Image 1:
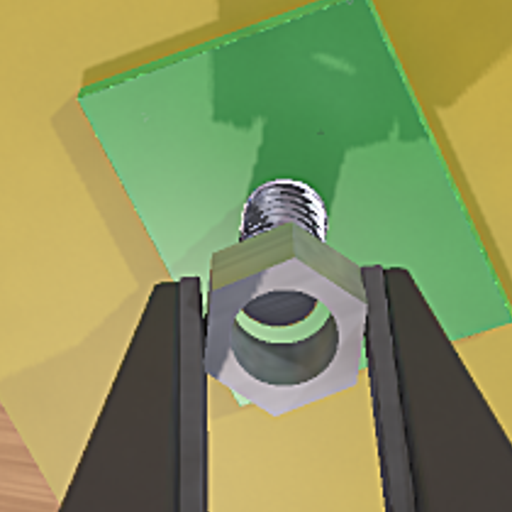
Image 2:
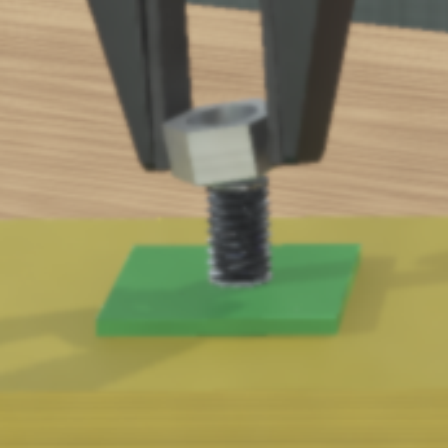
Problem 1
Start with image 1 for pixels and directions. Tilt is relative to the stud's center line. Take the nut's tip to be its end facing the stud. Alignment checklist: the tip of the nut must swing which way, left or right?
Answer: right
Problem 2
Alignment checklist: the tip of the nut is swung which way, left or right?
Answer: left
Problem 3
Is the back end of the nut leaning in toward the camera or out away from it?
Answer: toward
